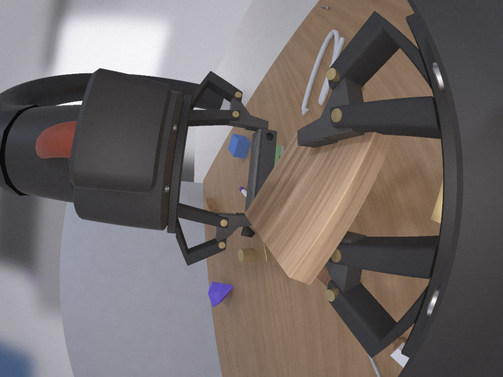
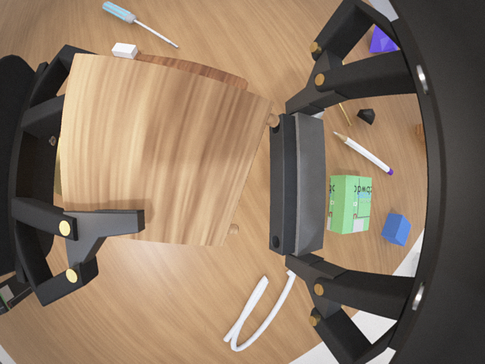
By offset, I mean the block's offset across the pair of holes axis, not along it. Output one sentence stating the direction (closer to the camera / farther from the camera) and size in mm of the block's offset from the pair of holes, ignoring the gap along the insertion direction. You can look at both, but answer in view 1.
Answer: The block is 2 mm farther from the camera.
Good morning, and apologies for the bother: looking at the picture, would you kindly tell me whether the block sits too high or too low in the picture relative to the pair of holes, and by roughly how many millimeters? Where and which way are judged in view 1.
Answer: Too low, by 2 mm
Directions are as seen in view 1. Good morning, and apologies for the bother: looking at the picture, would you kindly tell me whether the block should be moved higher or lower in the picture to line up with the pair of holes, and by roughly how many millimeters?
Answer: Higher, by 2 mm
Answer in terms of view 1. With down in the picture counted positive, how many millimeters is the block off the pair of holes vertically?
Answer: 2 mm
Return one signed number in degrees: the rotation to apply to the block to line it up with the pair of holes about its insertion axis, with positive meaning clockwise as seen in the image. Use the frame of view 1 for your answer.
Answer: -25
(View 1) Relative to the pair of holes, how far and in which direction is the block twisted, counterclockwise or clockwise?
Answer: It's twisted 25° clockwise.
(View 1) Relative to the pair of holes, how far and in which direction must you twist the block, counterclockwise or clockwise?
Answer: Twist it 25° counterclockwise.
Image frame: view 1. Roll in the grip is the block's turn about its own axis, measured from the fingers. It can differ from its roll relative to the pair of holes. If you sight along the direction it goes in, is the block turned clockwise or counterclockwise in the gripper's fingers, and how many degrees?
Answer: Clockwise, 32 degrees
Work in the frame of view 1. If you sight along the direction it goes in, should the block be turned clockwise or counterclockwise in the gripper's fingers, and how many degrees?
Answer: Counterclockwise, 32 degrees
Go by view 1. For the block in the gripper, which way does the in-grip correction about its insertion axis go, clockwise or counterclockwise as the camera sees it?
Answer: counterclockwise
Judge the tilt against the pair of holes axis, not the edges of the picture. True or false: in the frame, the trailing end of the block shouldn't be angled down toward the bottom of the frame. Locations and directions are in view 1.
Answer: True
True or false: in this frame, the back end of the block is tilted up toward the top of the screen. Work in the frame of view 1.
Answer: False
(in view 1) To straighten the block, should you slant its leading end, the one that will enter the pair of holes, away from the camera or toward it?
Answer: toward
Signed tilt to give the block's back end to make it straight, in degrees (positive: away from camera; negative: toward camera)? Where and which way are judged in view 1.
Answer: +3°
